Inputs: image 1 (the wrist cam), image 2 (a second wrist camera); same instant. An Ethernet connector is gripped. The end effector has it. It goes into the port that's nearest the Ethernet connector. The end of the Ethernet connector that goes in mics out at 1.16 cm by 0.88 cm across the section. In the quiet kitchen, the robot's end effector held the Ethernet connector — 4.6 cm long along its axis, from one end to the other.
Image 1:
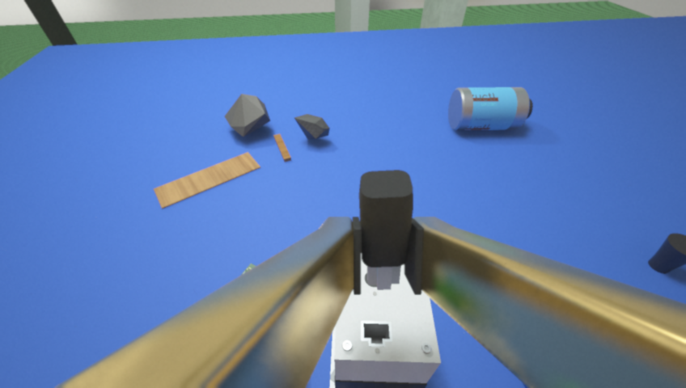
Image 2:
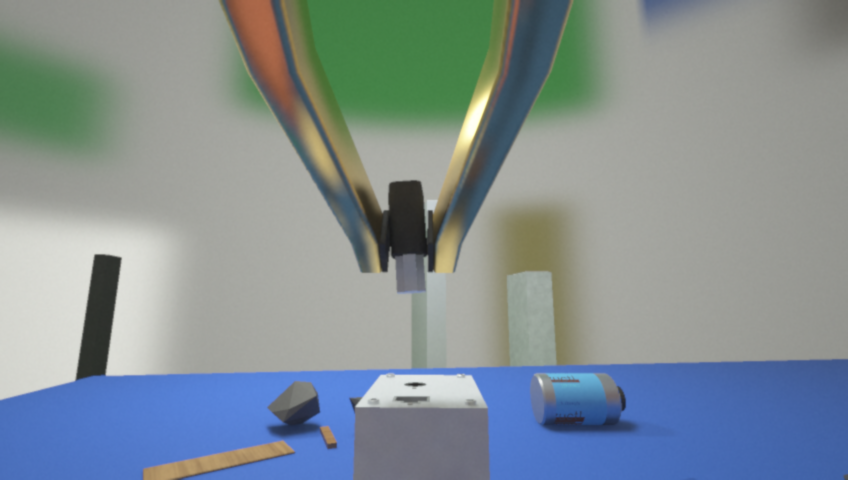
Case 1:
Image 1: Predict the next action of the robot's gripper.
Tilt the Ethernet connector's top 5 degrees to the right and 2 degrees toward the viewer, pivoting on its tip. Shift the Ethernet connector 1.5 mm to the right and 4.5 mm toward the viewer. Then guide it straight in.
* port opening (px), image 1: (376, 330)
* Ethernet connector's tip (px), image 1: (382, 277)
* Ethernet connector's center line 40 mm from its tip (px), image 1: (385, 199)
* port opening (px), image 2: (411, 398)
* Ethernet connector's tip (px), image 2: (411, 292)
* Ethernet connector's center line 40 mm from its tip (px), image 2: (406, 199)
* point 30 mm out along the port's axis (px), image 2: (412, 317)
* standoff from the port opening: 39.8 mm
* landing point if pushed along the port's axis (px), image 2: (411, 395)
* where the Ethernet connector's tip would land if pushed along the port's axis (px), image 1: (374, 320)
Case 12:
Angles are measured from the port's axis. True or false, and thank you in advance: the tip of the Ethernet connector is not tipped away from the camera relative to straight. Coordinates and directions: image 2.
True
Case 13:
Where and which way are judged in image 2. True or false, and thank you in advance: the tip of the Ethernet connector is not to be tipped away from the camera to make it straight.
False
